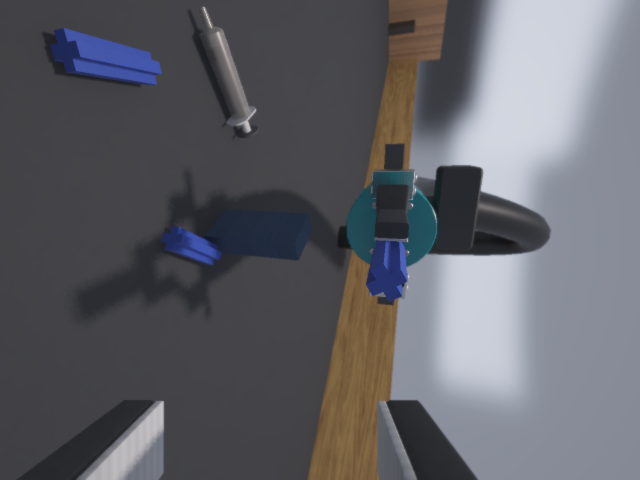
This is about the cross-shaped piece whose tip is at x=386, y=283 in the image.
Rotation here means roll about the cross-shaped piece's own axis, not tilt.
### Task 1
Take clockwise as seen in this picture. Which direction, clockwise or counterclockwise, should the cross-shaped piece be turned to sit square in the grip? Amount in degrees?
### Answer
31° clockwise
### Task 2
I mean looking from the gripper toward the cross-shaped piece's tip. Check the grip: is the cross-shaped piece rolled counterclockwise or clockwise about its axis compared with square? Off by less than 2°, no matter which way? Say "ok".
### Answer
clockwise
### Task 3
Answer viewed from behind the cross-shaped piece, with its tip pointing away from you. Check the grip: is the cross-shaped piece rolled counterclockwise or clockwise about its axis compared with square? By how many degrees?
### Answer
31° clockwise
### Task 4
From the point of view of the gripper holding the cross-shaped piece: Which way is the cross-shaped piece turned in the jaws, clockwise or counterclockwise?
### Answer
clockwise
